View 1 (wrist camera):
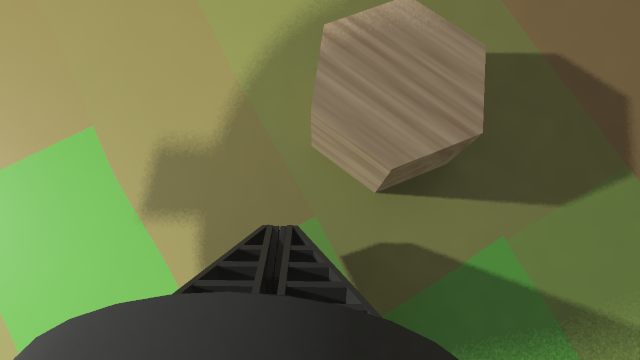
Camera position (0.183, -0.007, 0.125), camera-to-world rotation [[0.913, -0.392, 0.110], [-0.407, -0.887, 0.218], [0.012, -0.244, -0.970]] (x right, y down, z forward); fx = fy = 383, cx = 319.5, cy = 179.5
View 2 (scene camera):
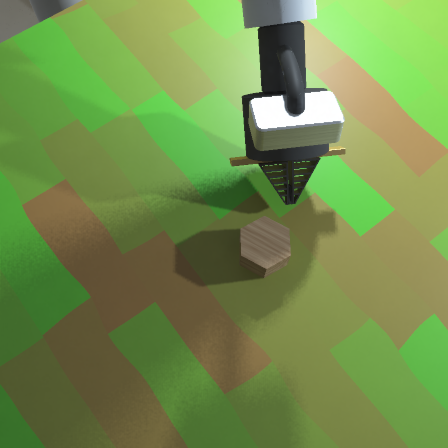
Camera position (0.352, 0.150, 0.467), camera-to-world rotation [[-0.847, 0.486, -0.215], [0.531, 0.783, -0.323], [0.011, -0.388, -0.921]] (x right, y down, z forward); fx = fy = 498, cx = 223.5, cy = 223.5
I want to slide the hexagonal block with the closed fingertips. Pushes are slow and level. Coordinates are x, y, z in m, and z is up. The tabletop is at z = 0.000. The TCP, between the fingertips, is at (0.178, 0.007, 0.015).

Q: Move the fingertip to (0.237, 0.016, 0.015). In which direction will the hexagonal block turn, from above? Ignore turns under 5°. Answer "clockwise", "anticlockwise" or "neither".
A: anticlockwise
